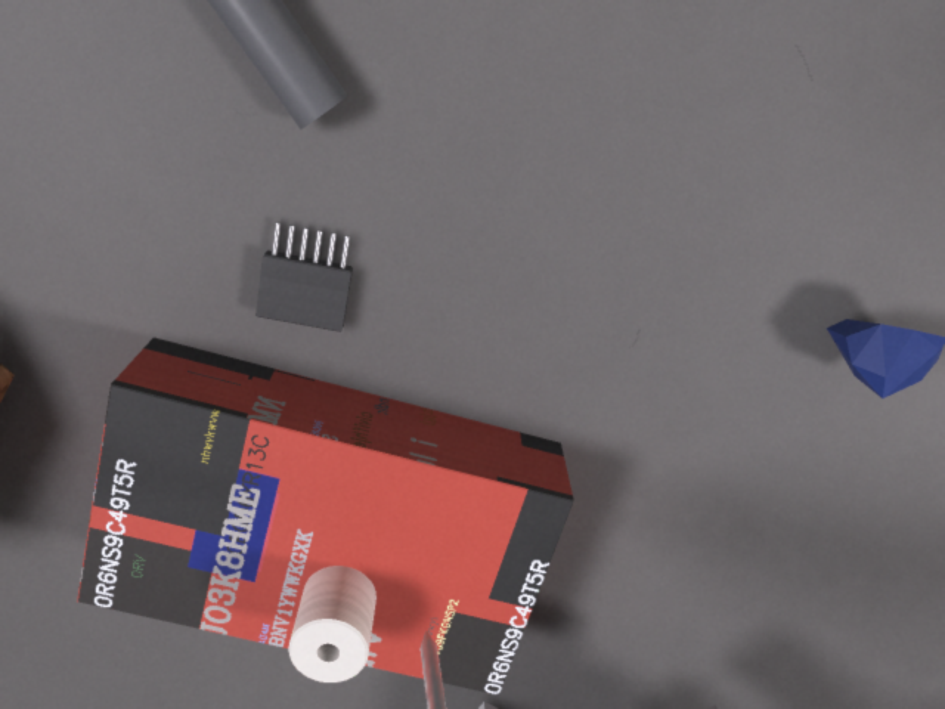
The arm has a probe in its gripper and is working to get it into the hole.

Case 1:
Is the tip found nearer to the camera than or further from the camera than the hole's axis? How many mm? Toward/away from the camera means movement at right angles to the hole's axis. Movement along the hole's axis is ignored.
Nearer, 16.9 mm
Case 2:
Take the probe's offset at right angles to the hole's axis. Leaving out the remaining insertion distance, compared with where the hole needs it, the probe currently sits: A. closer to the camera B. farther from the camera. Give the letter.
A
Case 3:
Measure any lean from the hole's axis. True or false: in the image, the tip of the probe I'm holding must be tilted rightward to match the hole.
True
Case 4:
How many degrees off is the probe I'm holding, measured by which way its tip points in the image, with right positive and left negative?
-7°
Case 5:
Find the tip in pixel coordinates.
(426, 631)
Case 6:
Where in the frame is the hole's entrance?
(328, 652)
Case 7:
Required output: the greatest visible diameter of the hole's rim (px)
23 px
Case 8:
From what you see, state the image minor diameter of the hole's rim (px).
18 px
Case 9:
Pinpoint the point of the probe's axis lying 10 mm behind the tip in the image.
(432, 677)
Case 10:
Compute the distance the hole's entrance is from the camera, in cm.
16.1 cm
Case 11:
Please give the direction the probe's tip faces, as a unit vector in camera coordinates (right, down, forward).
[-0.14, -0.37, 0.92]
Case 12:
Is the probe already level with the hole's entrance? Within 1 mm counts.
No
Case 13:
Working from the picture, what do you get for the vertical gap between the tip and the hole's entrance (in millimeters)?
12.3 mm
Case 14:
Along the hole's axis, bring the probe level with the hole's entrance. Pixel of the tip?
(429, 582)
